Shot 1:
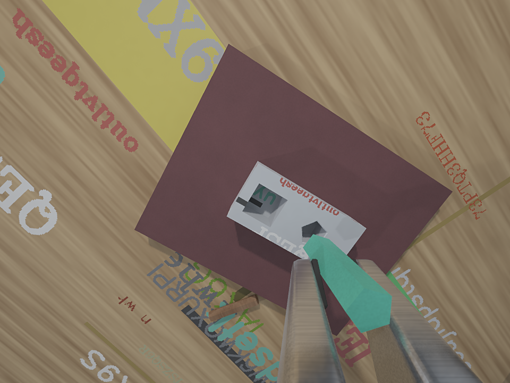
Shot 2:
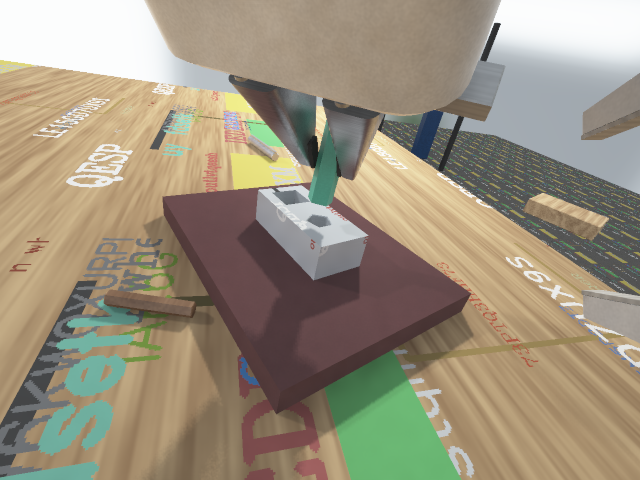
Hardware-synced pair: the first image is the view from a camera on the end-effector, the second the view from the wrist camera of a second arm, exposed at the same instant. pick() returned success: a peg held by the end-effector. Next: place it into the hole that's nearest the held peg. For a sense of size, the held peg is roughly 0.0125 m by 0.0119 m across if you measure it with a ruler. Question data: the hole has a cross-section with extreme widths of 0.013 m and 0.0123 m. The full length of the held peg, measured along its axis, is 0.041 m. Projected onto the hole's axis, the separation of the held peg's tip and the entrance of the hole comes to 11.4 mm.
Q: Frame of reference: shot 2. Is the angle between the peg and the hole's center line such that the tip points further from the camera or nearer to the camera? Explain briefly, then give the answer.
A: Tip at (319, 200)
20 mm back along its center line: (329, 162)
If it were straight, that would be at (327, 162)
The difference has a component of 0.8 px further from the camera
At about 0.65 px/mm, that's 0.8 / 0.65 = 1.2 mm
Its back end leans asin(1.2 / 20) = 3° that way, so its tip points nearer to the camera
Answer: Nearer

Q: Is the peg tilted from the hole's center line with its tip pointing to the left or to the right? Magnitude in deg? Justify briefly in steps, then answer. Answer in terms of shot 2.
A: Tip at (319, 200)
20 mm back along its center line: (329, 162)
If it were straight, that would be at (327, 162)
The difference has a component of 2.4 px to the right
At about 2.13 px/mm, that's 2.4 / 2.13 = 1.1 mm
Its back end leans asin(1.1 / 20) = 3° that way, so its tip points to the left
Answer: 3° left

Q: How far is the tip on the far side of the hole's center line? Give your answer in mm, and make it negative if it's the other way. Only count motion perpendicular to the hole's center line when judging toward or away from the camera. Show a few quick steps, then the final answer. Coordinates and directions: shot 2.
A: Shot 2: tip at (319, 200), hole at (319, 220)
Shot 1: tip at (317, 247), hole at (313, 234)
Let g be the gap along the axis, d the offset away from shot 2's camera, and s the offset to the right in shot 2
s ≈ -1.8 mm
In shot 2 it looks 9.7 mm out along the axis: 0.89 g + 0.46 d = 9.7
In shot 1 it looks 5.7 mm out along the axis: 0.46 g - 0.85 d + 0.25 s = 5.7
Solving: g = 11.4 mm, d = -1.0 mm
Answer: -1.0

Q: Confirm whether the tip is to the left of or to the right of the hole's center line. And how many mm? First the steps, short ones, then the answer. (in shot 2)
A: Tip at (319, 200), hole at (319, 220)
Gap along the axis ≈ 11.4 mm
Pushed straight in, it lands at (315, 220)
Its miss has a component of 3.5 px to the left
Scale that way ≈ 1.92 px/mm
Offset = 3.5 / 1.92 = 1.8 mm
Answer: 1.8 mm left
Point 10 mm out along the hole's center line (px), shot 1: (319, 242)
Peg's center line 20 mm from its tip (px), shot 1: (335, 269)
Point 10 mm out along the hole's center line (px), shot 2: (322, 203)
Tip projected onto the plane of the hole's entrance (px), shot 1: (310, 236)

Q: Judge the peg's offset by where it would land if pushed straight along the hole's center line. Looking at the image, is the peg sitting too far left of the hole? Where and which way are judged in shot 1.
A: Yes

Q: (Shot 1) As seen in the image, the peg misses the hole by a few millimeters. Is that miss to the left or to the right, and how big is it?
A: To the left, 1.4 mm

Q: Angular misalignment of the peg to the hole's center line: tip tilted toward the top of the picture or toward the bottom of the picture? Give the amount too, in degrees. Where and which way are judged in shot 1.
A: 4° down

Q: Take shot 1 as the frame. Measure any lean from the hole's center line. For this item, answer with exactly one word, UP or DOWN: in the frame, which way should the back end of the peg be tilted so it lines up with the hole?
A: DOWN
